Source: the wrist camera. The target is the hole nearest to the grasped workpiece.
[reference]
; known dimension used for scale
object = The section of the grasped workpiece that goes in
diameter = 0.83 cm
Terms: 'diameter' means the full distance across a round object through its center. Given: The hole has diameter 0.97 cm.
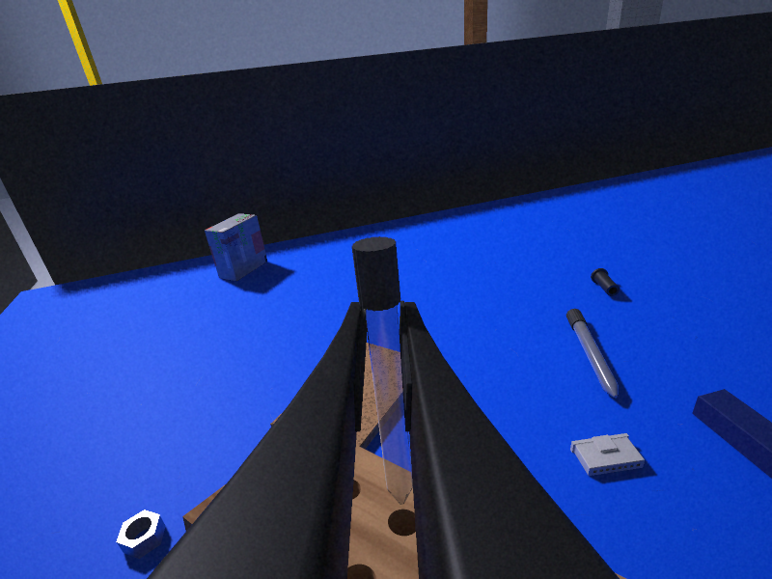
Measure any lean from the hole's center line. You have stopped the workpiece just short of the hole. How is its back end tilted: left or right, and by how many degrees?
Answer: Left, 5°

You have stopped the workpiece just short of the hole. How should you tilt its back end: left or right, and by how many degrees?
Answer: Right, 5°

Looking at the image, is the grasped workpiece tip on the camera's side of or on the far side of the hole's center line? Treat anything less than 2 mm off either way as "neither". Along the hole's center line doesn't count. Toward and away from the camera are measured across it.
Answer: far side

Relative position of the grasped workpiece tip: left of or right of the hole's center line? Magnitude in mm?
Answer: left, 0.7 mm

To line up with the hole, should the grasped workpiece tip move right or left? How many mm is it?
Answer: right, 0.7 mm

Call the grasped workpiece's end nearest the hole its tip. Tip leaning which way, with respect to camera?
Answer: Away from the camera.

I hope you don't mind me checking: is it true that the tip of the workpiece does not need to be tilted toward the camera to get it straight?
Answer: No
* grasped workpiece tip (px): (401, 501)
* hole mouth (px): (403, 522)
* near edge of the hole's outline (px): (403, 535)
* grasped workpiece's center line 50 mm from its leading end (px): (387, 370)
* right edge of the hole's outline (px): (419, 522)
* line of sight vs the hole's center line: 41°
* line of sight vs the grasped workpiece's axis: 40°
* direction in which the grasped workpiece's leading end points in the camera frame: [0.09, 0.90, 0.42]
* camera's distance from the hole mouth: 15.3 cm
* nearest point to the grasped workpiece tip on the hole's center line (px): (403, 514)
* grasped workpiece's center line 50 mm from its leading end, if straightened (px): (404, 363)
